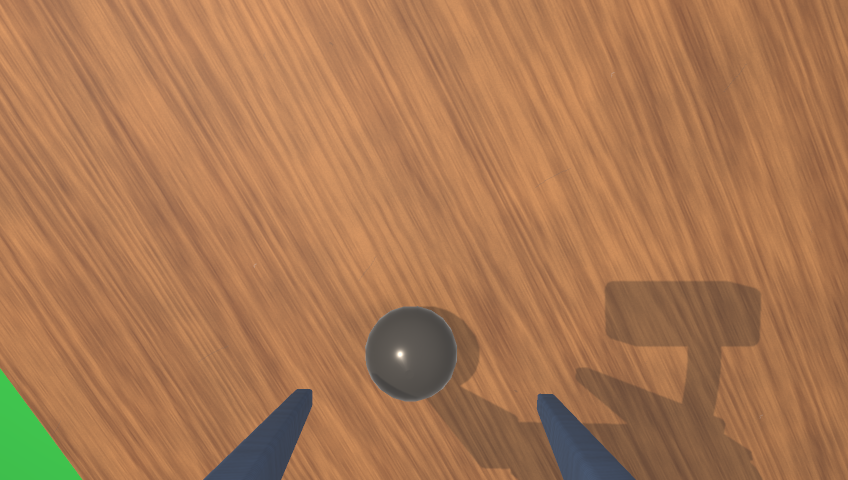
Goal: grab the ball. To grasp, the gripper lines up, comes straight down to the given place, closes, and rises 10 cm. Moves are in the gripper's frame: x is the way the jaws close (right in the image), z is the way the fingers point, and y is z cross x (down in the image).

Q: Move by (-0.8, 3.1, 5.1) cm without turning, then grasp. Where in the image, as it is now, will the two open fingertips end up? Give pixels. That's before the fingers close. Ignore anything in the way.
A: (325, 399) and (492, 403)

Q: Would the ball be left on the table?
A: Yes.
